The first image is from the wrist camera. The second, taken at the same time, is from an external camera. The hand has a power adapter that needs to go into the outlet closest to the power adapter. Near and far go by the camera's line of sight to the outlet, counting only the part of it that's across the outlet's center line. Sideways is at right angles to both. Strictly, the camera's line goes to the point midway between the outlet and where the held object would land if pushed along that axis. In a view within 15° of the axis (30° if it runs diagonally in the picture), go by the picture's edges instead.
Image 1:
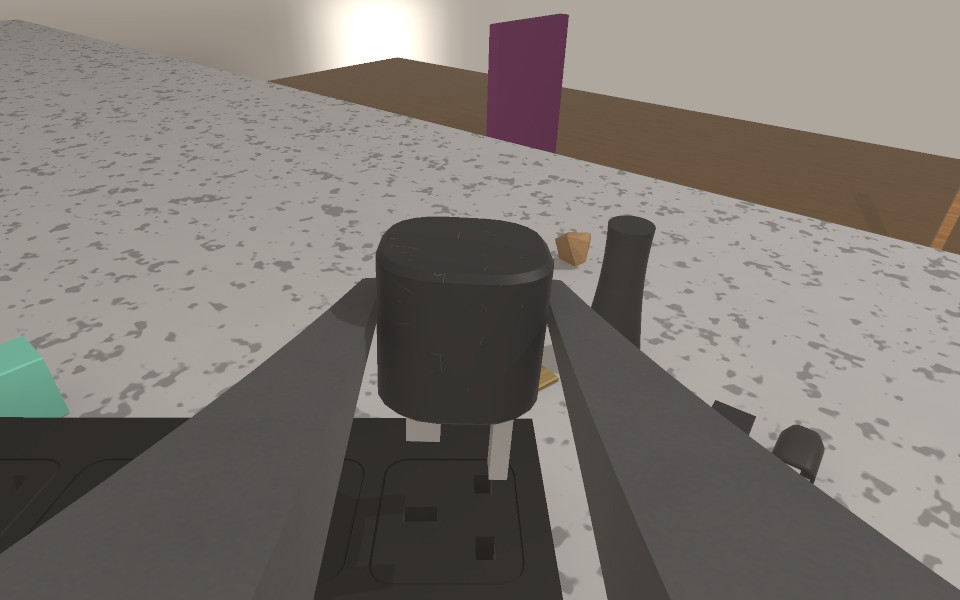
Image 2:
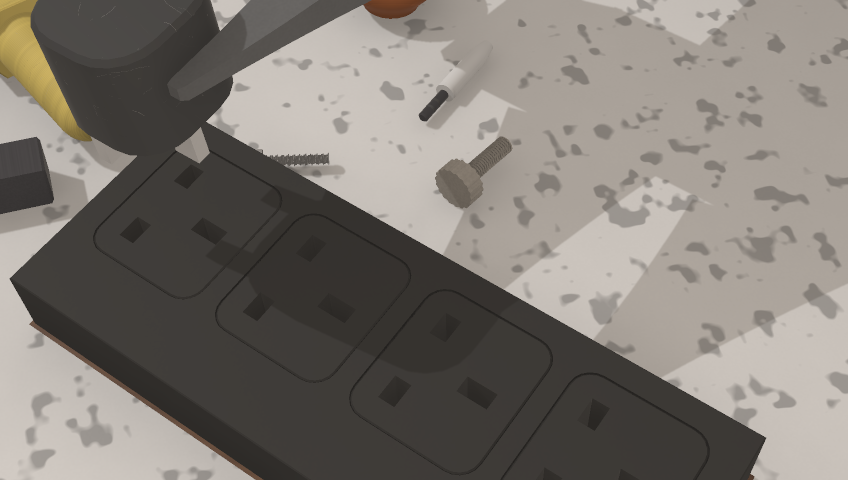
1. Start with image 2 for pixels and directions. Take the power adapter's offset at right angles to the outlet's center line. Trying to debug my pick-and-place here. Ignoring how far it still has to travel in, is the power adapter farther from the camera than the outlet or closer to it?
Farther

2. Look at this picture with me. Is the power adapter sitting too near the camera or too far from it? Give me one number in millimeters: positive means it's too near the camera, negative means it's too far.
-3 mm

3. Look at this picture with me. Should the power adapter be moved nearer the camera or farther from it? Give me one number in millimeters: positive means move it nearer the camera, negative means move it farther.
+3 mm

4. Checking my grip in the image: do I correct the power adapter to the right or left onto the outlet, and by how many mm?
Left, 2 mm

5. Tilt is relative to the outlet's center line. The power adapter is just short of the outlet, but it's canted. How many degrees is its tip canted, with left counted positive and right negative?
-2°

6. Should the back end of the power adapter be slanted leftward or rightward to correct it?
It should be slanted rightward.

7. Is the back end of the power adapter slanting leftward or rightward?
It slants leftward.
